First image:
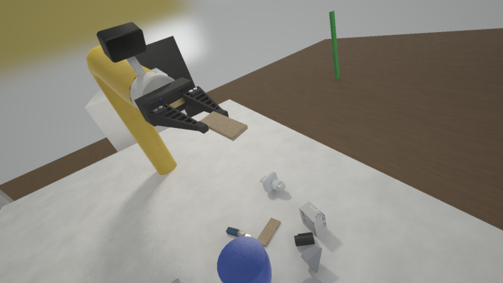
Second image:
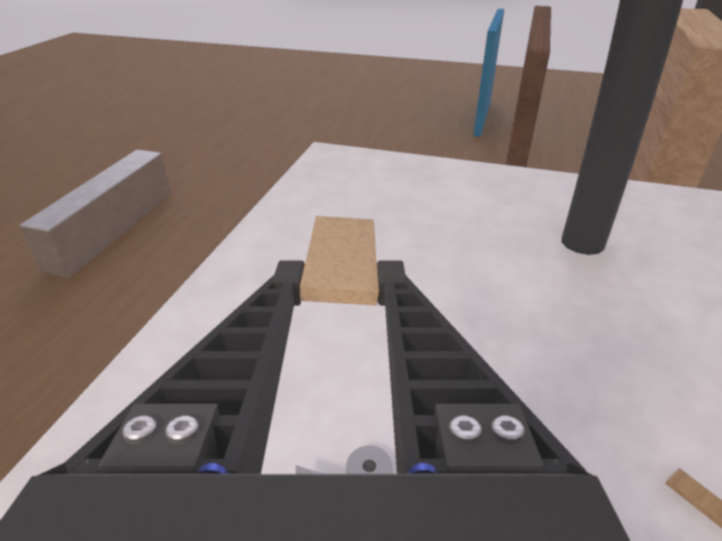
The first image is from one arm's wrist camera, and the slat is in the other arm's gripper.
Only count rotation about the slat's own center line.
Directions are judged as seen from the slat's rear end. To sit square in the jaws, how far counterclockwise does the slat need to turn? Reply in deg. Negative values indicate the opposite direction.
+4.0

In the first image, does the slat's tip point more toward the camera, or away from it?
Toward
